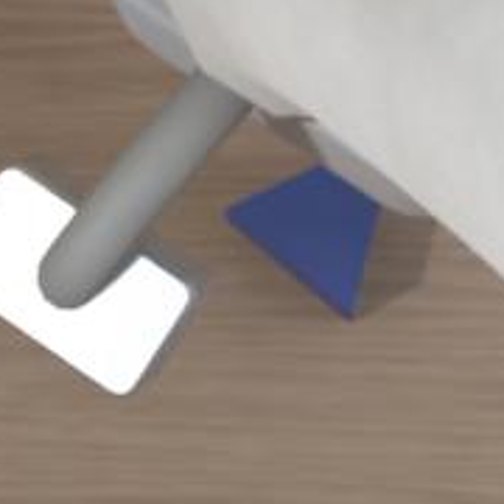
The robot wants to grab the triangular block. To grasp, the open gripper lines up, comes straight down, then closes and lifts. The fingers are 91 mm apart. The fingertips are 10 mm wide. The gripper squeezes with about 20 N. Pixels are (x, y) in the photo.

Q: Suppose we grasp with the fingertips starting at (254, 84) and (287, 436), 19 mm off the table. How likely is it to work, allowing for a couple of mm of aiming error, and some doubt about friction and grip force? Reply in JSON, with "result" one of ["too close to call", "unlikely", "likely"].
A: {"result": "too close to call"}
